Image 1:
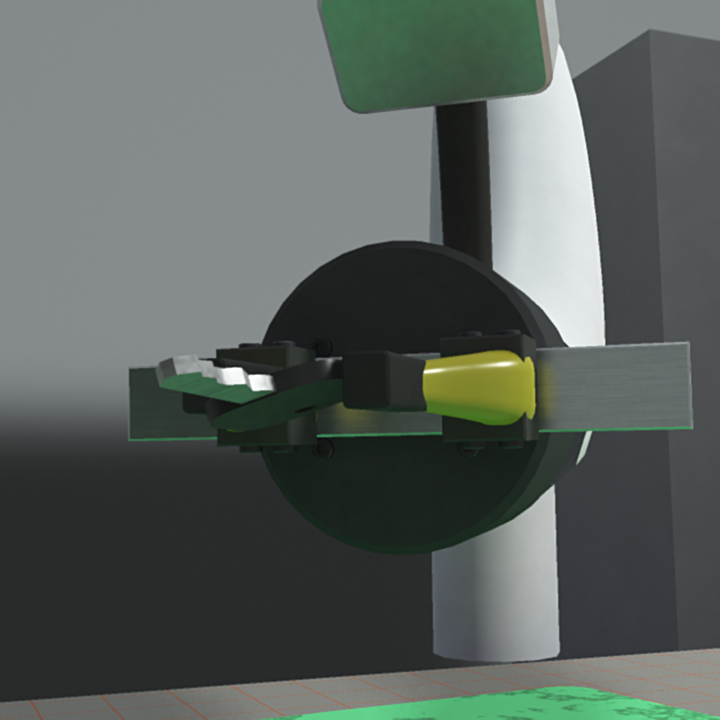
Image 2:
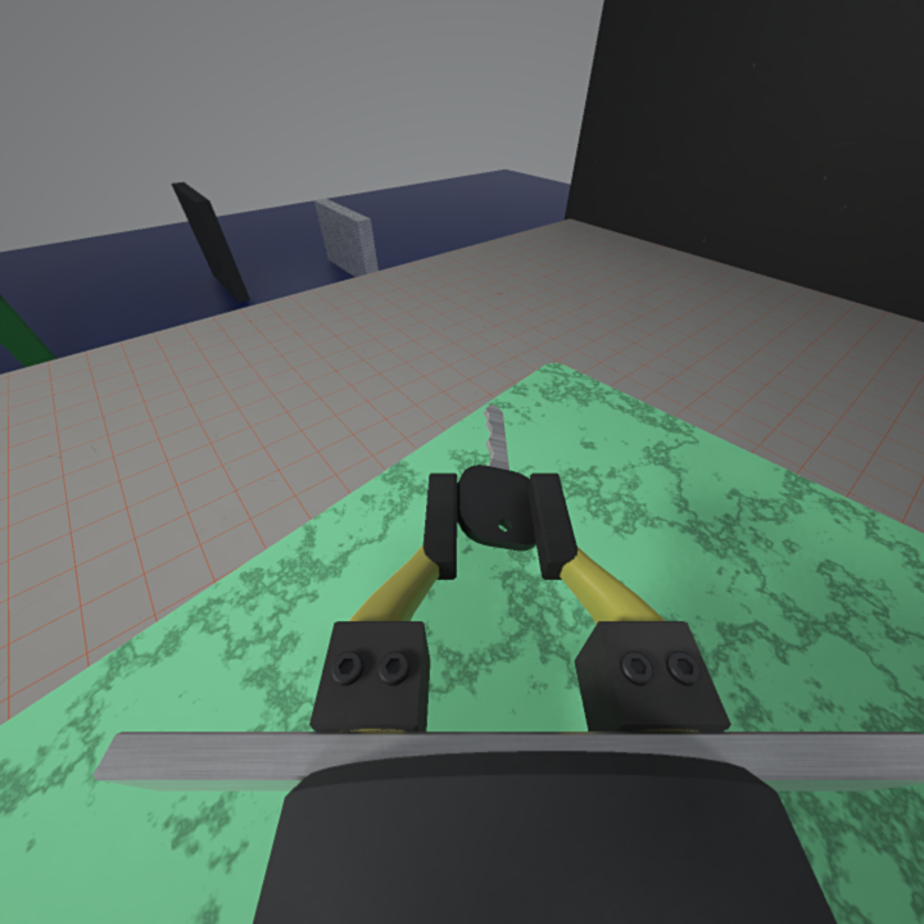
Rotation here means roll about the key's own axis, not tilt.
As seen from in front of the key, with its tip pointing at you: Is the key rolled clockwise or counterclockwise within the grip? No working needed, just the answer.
counterclockwise

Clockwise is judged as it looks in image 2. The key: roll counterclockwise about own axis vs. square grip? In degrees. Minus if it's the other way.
-17

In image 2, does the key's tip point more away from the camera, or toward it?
away

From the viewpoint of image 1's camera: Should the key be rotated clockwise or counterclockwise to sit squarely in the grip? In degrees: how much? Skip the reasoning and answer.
clockwise, 17 degrees
